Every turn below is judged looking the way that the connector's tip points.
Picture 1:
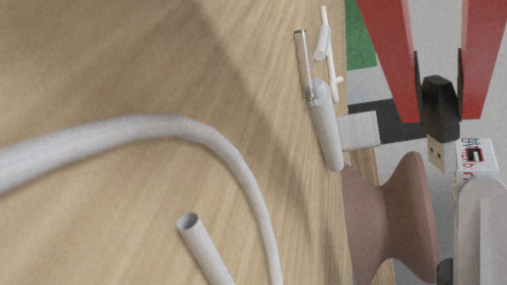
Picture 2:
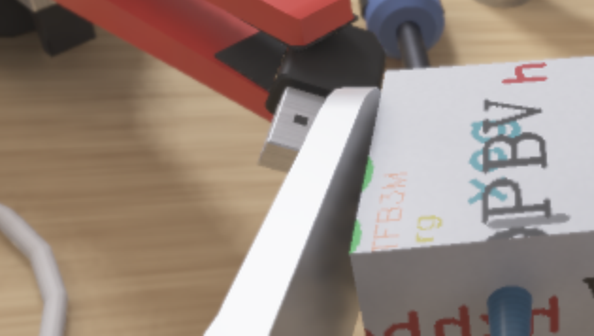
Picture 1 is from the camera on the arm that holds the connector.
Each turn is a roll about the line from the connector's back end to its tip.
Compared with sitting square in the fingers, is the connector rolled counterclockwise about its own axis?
yes

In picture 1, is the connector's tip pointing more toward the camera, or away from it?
away

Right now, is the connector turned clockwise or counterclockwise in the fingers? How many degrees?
28 degrees counterclockwise
